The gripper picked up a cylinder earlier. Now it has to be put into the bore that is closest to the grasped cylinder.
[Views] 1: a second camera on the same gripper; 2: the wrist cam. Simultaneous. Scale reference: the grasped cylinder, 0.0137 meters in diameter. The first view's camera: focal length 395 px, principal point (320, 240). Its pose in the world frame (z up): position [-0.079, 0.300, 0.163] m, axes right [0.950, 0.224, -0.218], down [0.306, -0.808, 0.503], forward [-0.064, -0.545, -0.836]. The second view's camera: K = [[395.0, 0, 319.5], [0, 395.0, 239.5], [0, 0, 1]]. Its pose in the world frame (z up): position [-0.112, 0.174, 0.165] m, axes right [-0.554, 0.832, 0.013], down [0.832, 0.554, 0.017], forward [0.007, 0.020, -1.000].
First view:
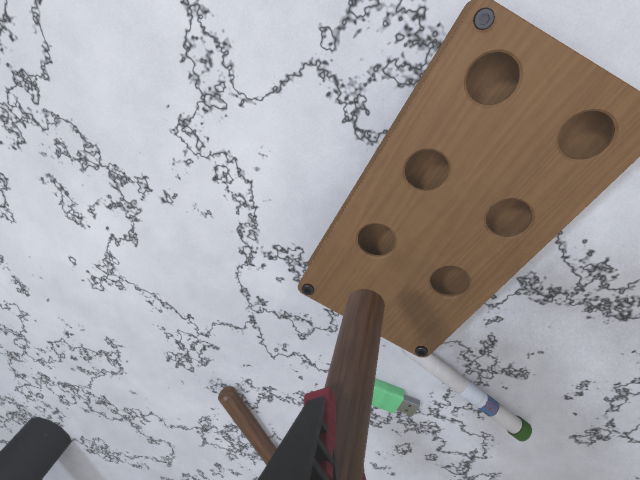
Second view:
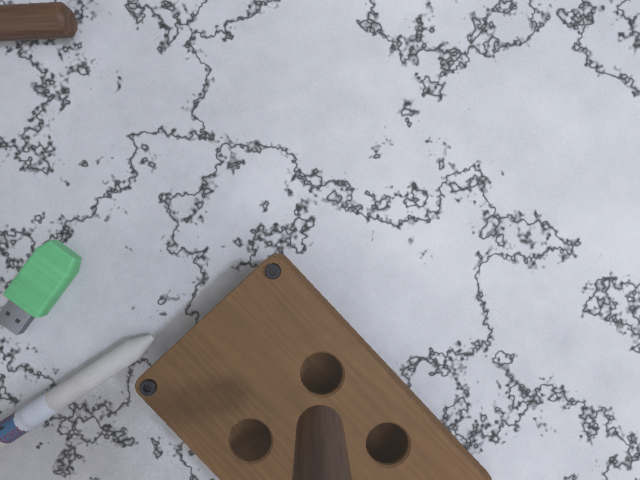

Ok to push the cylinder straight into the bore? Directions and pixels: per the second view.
Yes. It's lined up and straight, so push it straight in.
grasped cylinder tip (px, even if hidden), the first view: (366, 300)
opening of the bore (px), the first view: (376, 241)
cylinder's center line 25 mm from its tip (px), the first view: (356, 350)
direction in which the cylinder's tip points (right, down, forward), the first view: [0.22, -0.50, 0.84]
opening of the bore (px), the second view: (321, 374)
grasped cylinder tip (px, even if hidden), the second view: (319, 425)
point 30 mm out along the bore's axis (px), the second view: (322, 407)
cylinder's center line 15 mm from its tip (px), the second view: (320, 453)
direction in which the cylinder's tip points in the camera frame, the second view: [-0.02, -0.01, 1.00]
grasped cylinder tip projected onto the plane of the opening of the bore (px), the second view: (318, 375)
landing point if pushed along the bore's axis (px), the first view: (377, 243)
